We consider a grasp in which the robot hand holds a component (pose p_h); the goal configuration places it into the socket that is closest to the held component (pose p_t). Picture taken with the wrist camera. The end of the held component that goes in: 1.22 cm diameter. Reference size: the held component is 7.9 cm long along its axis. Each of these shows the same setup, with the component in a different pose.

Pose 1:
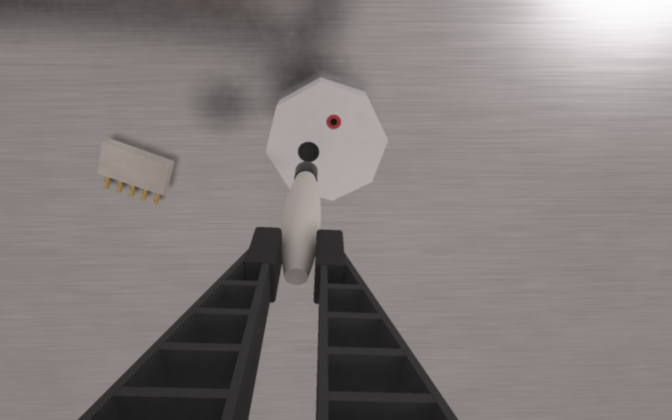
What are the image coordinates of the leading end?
[306, 170]

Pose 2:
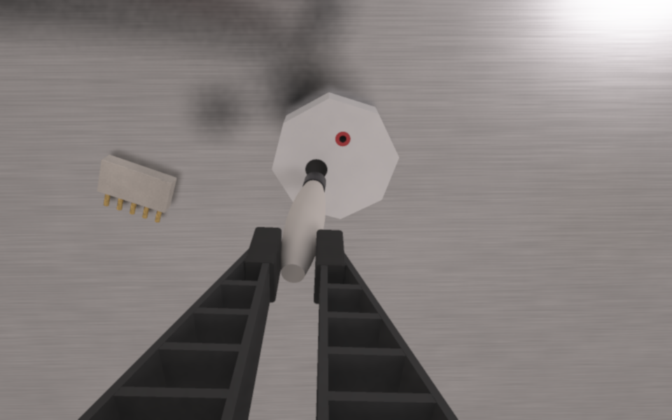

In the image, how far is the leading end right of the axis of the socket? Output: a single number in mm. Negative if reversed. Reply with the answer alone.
-0.1

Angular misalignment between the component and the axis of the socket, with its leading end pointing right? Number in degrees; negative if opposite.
5

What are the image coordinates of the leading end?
[315, 181]

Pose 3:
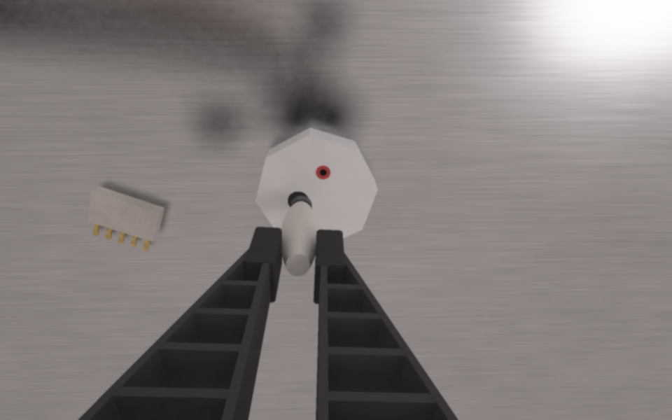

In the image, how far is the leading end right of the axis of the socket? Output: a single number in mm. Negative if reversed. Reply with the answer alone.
2.1

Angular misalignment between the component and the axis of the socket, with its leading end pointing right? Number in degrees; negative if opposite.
-1

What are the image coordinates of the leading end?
[301, 205]

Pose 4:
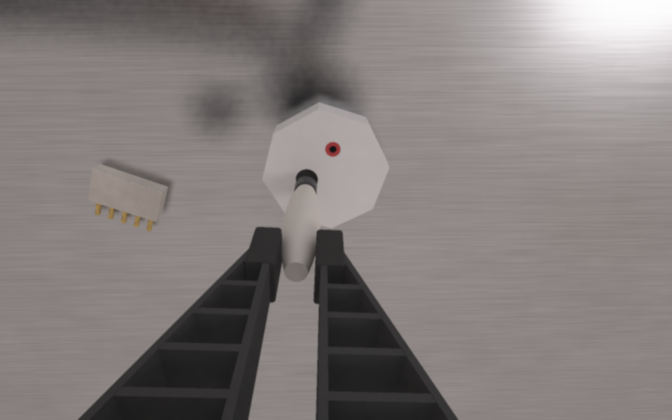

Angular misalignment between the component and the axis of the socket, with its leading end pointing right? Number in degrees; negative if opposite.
0

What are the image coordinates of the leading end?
[306, 185]

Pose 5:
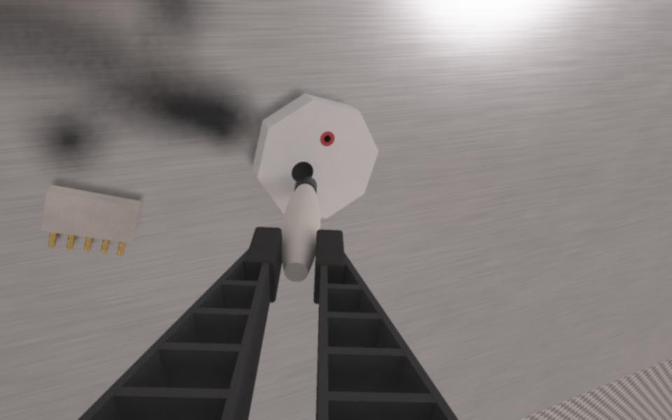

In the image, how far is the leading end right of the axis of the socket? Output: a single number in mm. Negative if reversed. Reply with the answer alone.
-0.3

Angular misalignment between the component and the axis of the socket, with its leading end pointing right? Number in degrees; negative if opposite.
18

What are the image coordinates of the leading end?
[306, 185]

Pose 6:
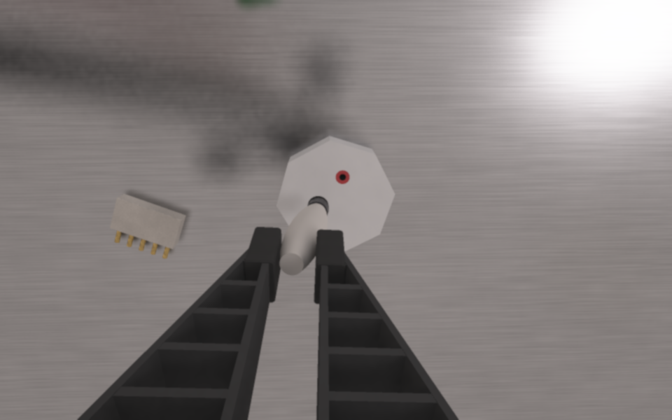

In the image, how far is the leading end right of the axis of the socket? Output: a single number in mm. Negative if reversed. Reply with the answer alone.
0.4

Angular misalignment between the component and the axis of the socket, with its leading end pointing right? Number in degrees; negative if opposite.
7

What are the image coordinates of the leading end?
[318, 208]

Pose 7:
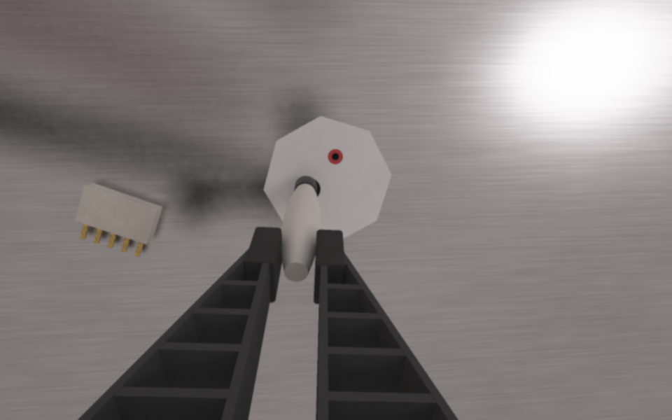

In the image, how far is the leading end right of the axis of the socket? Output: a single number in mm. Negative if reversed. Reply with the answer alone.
-1.8

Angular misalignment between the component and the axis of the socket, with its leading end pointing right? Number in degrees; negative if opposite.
3

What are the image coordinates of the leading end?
[306, 185]
